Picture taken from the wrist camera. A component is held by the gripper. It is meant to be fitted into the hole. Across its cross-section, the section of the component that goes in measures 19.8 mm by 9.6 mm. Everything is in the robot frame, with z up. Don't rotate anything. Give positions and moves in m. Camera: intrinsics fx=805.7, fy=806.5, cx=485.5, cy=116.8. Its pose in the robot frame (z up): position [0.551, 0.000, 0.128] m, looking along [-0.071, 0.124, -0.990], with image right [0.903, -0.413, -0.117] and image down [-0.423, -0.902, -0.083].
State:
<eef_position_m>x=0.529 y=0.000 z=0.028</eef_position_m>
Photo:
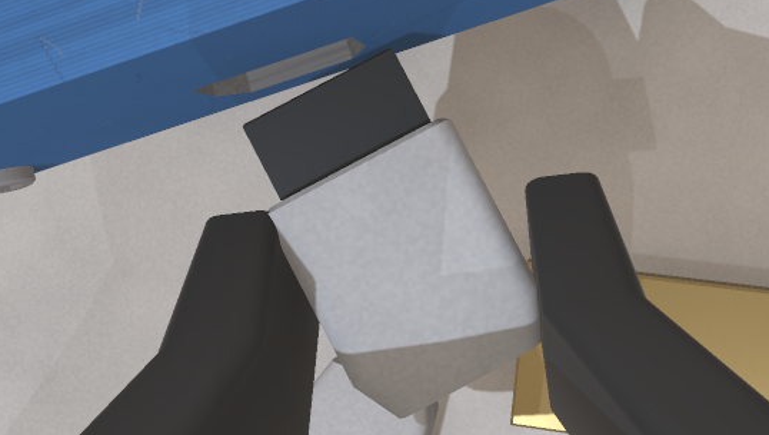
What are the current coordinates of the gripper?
x=0.529 y=0.000 z=0.028
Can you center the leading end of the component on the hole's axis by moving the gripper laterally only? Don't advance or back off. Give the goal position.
x=0.525 y=0.000 z=0.028
